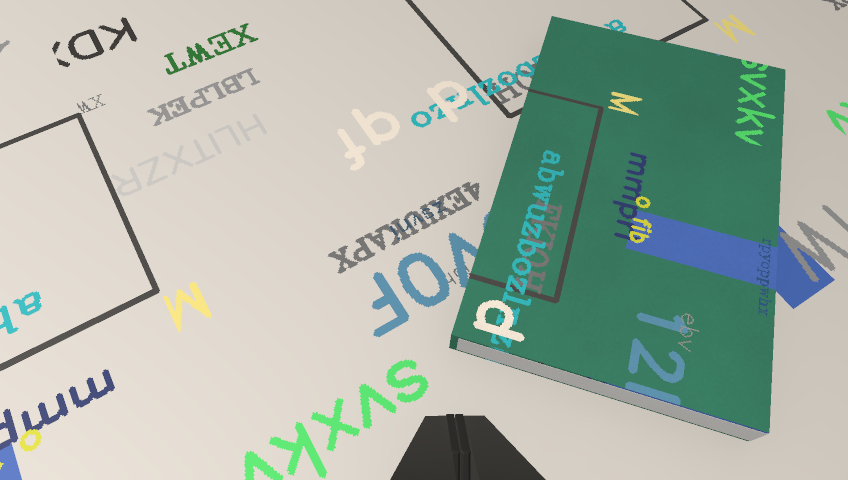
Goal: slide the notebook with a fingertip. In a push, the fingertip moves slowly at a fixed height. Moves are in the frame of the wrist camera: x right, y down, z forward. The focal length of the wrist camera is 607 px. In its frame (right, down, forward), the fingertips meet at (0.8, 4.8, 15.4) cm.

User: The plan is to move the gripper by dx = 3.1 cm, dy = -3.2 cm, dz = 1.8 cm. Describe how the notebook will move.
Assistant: It slides along with almost no turn.
